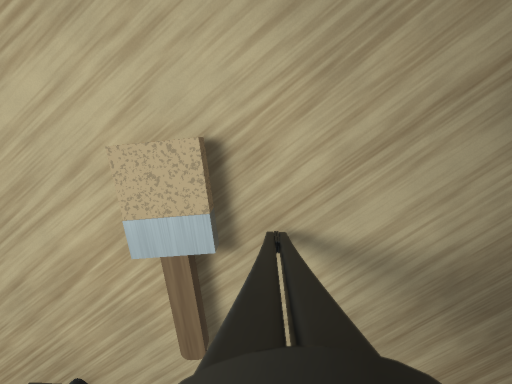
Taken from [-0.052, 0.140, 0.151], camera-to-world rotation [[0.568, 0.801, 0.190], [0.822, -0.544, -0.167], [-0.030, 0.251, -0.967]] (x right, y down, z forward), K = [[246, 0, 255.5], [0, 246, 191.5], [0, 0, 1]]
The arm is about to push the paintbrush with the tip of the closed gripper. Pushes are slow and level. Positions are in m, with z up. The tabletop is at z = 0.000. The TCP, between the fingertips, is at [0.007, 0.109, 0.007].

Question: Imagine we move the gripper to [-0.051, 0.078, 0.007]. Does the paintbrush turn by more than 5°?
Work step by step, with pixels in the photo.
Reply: The push goes from [276, 236] to [180, 189].
In the photo, it goes mostly left.
The center of mass is at [174, 238].
The push's line passes above the center of mass.
Pushing left, above the center of mass, turns it counterclockwise.
Answer: Yes
